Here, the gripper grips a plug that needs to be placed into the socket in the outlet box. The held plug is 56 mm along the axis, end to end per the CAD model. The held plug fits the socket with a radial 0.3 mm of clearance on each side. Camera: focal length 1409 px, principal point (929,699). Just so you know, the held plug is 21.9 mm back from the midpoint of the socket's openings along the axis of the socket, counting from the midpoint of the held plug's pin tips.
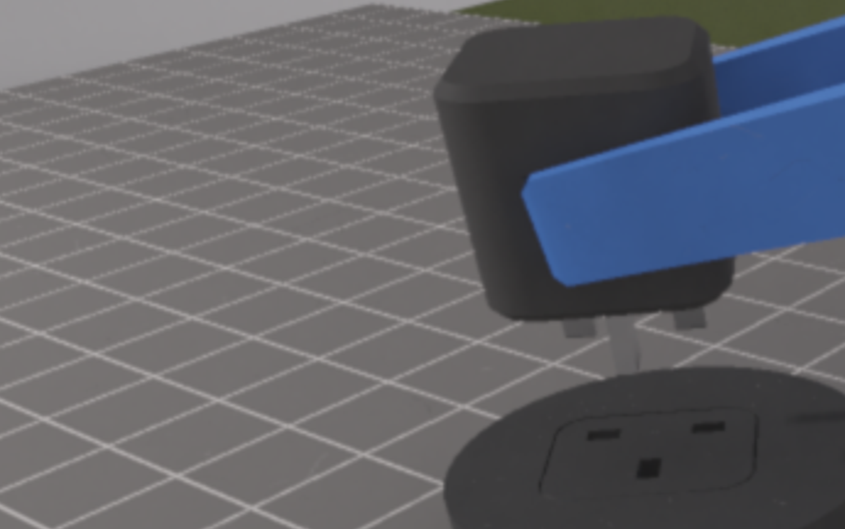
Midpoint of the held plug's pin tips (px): (633,350)
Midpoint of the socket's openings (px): (652,451)
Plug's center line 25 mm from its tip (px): (608,224)
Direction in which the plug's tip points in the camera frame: [0.05, 0.77, 0.63]
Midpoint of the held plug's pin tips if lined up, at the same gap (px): (634,350)
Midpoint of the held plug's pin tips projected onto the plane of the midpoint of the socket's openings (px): (651,451)
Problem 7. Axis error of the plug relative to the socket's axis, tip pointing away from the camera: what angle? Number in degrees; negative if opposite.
+2.3
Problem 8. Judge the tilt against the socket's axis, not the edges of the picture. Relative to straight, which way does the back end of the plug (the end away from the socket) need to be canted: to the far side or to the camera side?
Far side
